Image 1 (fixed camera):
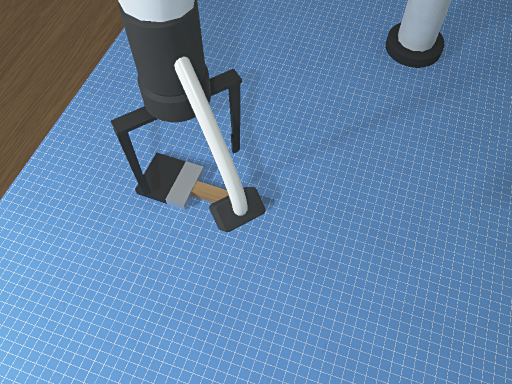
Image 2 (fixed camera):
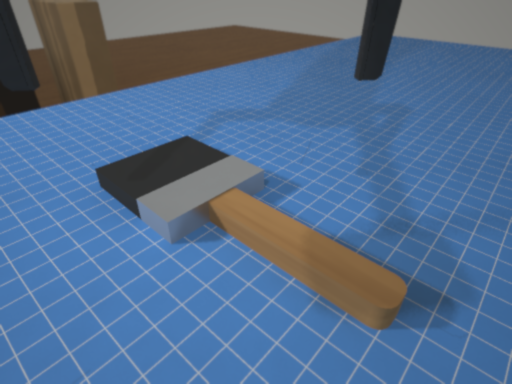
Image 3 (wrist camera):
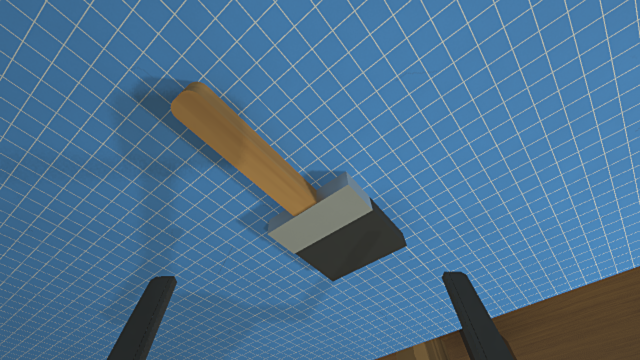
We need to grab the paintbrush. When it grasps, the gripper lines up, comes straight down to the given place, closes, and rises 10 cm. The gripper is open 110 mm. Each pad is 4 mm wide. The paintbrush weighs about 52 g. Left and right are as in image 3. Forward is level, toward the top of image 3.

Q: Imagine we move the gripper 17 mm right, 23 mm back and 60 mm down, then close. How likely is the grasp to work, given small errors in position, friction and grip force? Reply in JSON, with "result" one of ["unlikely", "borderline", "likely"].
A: {"result": "borderline"}
